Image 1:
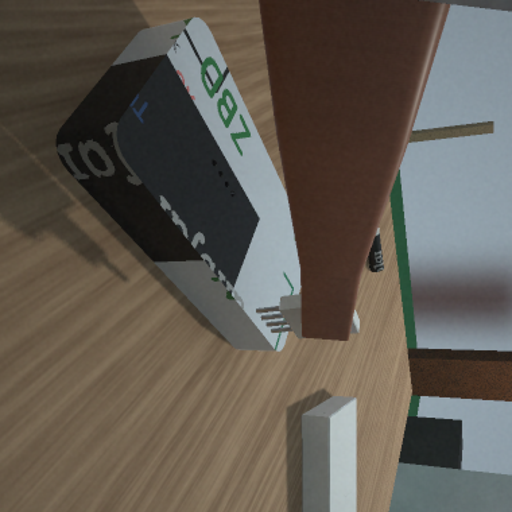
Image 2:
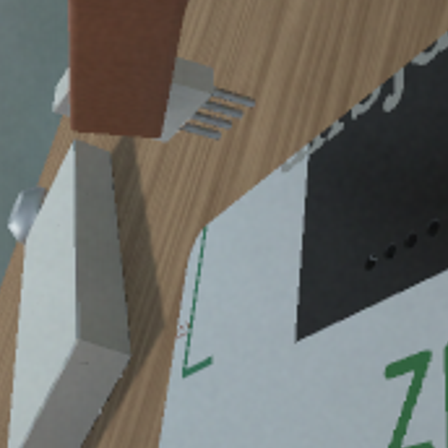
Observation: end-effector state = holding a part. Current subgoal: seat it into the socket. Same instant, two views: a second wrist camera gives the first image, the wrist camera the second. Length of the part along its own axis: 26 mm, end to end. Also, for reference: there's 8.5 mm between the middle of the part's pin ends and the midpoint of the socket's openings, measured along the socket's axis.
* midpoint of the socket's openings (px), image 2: (399, 245)

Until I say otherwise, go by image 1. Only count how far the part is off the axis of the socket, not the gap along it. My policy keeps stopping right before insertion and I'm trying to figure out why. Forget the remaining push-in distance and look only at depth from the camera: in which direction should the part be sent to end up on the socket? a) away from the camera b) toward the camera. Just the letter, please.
b
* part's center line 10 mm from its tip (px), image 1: (297, 317)
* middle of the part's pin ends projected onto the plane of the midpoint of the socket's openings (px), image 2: (284, 140)

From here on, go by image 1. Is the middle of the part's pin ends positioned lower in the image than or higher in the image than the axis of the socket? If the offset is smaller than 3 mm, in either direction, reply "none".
lower

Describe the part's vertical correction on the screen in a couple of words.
Move it up
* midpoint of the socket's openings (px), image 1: (223, 179)
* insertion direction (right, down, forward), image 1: [-0.95, -0.01, 0.30]
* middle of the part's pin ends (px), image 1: (264, 321)
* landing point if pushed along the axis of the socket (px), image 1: (238, 320)

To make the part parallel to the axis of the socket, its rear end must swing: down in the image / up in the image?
down

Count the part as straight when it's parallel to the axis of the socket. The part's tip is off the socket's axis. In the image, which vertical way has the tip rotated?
Down
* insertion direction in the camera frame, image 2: [0.90, 0.36, 0.25]
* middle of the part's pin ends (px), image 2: (235, 119)
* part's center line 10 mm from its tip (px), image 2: (175, 102)
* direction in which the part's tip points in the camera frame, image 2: [0.91, 0.26, 0.32]
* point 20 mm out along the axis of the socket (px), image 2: (235, 182)

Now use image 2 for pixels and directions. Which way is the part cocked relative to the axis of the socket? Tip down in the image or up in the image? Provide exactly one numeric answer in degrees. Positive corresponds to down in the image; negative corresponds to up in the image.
-6

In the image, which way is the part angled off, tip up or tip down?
Tip up
